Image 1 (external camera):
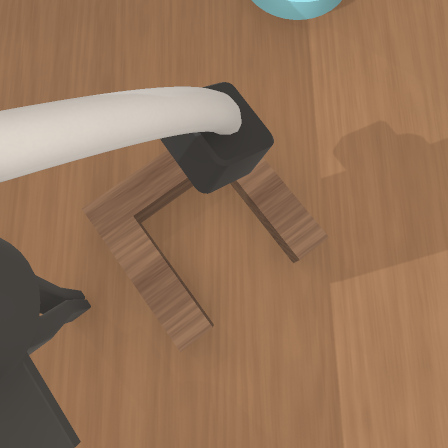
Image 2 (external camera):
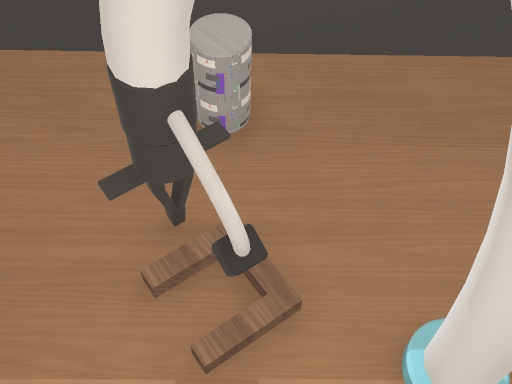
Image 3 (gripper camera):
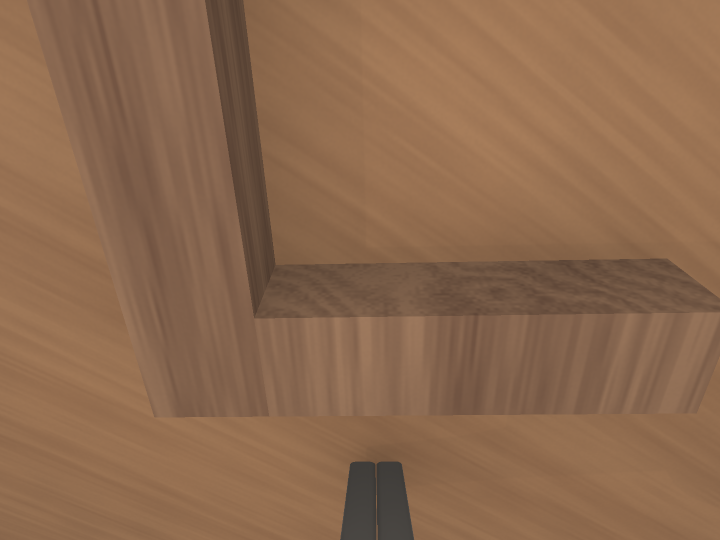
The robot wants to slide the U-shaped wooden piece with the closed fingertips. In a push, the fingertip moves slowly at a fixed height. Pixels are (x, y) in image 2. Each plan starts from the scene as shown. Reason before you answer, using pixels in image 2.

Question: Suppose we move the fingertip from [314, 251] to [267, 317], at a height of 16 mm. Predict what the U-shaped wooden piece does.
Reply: Center of mass: [229, 284]
Looking along the push, its line passes 50 mm left of the center of mass.
Pushing on the left turns it clockwise.
Answer: It slides, and turns clockwise by about 25° (seen from above).

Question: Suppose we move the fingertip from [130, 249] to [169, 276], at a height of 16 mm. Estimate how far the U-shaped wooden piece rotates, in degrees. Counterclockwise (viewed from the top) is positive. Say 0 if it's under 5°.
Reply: Center of mass: [229, 284]
Looking along the push, its line passes 30 mm right of the center of mass.
Pushing on the right turns it counterclockwise.
Answer: 8

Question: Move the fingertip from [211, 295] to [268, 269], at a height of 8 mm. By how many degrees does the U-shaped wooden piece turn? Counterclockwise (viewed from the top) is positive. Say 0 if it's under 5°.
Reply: Center of mass: [229, 284]
Looking along the push, its line passes 1 mm right of the center of mass.
That leaves almost no lever to turn it.
Answer: 0

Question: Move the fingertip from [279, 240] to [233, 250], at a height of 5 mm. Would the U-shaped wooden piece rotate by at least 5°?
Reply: Center of mass: [229, 284]
Looking along the push, its line passes 39 mm right of the center of mass.
Pushing on the right turns it counterclockwise.
Answer: Yes.

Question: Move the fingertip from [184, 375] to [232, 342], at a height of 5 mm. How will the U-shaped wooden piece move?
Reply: Center of mass: [229, 284]
Looking along the push, its line passes 48 mm right of the center of mass.
Pushing on the right turns it counterclockwise.
Answer: It slides, and turns counterclockwise by about 15° (seen from above).

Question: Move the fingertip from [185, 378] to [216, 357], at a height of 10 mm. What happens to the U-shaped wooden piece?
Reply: Center of mass: [229, 284]
Looking along the push, its line passes 52 mm right of the center of mass.
Pushing on the right turns it counterclockwise.
Answer: It slides, and turns counterclockwise by about 10° (seen from above).
